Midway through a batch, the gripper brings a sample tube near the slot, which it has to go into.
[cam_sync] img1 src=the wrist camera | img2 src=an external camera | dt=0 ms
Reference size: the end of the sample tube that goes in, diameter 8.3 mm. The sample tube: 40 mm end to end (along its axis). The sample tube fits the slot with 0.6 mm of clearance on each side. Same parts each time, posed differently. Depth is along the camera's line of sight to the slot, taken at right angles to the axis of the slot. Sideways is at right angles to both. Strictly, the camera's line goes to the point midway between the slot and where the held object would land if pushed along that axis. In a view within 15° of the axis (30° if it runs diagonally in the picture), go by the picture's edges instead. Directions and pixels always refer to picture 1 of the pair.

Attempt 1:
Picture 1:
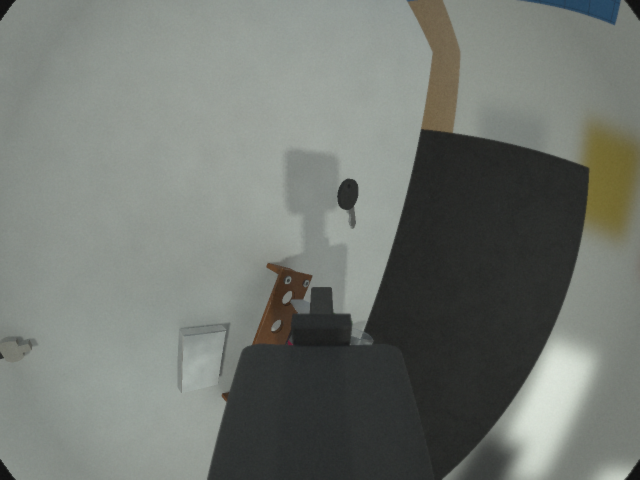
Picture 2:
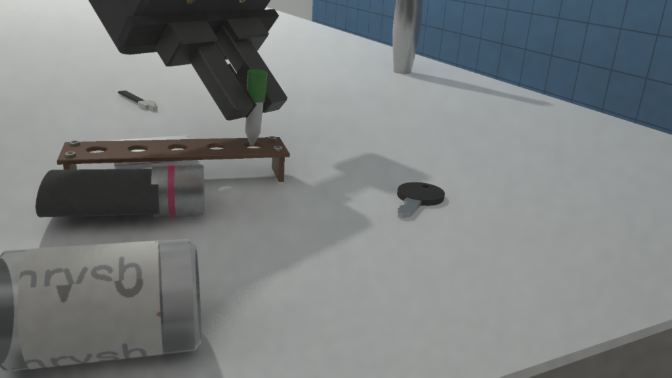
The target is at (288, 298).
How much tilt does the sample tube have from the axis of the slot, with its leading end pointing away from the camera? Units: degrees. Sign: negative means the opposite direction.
-3

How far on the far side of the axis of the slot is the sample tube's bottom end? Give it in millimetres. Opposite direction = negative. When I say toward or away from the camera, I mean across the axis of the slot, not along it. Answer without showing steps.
2.4

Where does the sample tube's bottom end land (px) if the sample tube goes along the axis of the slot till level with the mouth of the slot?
(290, 300)

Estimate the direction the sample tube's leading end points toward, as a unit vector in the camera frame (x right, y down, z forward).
[-0.80, -0.24, 0.54]

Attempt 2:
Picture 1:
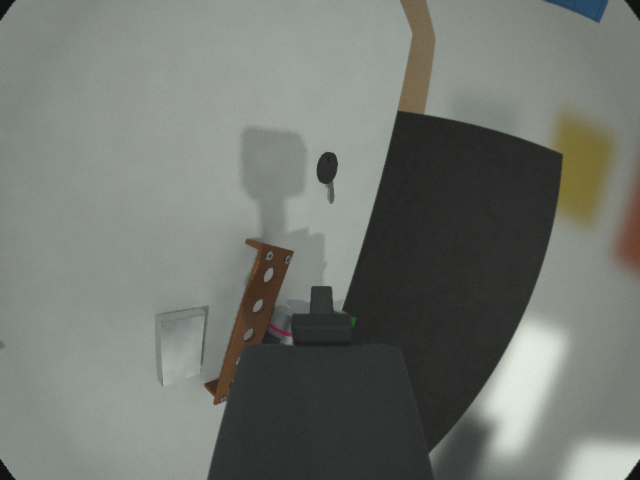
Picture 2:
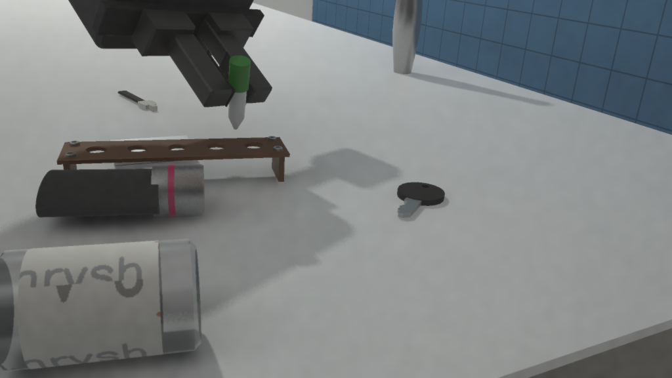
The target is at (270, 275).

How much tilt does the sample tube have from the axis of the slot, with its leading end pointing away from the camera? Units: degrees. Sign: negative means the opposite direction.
-19

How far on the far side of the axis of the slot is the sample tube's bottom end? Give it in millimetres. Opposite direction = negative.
9.7

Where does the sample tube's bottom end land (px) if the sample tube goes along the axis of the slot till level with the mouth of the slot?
(271, 292)

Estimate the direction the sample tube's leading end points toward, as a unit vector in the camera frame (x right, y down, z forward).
[-0.93, -0.33, 0.15]
